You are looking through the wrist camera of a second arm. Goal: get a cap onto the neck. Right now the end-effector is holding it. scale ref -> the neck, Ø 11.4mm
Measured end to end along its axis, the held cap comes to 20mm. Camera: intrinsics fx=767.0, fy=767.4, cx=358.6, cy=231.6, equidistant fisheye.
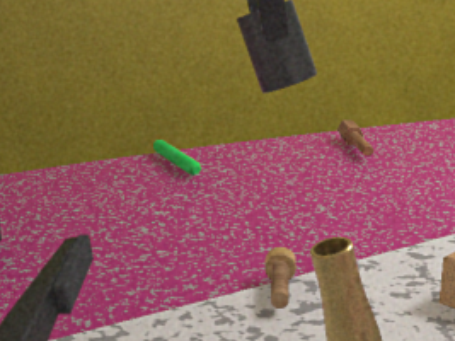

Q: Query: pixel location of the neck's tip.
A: (330, 246)
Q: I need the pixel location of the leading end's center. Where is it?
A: (289, 83)
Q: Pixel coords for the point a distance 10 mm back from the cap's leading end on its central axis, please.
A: (276, 45)
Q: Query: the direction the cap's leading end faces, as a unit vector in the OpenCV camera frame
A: [0.31, 0.90, 0.30]
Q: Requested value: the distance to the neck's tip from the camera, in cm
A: 20.0 cm
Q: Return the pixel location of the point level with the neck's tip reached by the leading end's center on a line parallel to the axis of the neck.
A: (328, 239)
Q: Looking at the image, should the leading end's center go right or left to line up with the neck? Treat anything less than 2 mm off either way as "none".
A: none
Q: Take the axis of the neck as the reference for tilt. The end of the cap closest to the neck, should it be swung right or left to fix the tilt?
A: It should be swung left.
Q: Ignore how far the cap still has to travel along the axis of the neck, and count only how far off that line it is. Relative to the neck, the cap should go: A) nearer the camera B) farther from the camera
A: A
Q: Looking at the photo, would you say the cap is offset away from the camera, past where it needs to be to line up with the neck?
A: Yes
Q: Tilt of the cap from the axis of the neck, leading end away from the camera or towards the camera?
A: Towards
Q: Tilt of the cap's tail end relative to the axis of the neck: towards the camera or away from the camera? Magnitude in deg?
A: 8° away
